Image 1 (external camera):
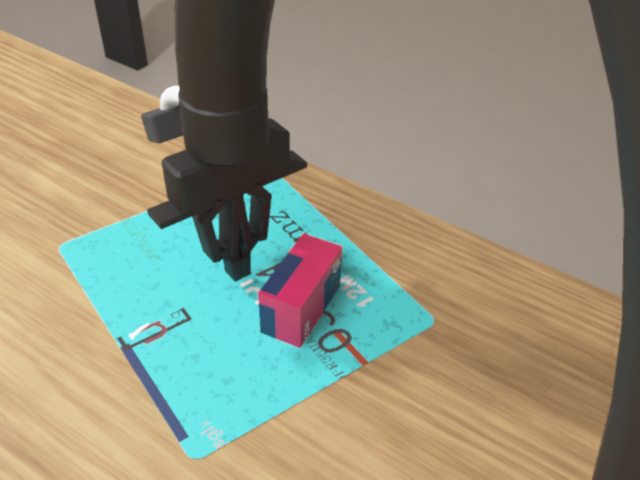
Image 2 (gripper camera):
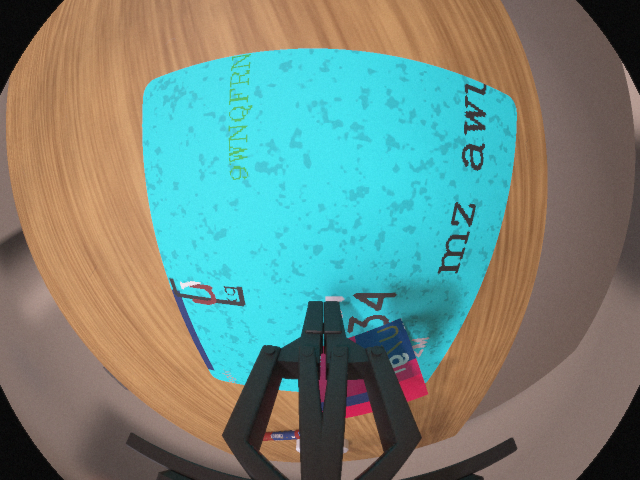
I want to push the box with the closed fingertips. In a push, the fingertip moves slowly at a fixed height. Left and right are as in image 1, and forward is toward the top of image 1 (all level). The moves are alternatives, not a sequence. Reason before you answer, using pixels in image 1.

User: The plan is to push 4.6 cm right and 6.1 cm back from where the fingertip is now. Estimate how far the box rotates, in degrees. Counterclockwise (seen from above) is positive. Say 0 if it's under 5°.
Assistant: Center of mass: (301, 289)
Path: (237, 272) to (291, 329)
Looking along the push, its line passes 2.7 cm right of the center of mass.
Pushing on the right turns it counterclockwise.
Answer: 38

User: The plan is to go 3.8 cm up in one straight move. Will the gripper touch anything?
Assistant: Path of the gripper's tip: (237, 272) to (235, 238)
Height above the table: 1.5 cm to 5.2 cm
Nothing is in the way.
Answer: No
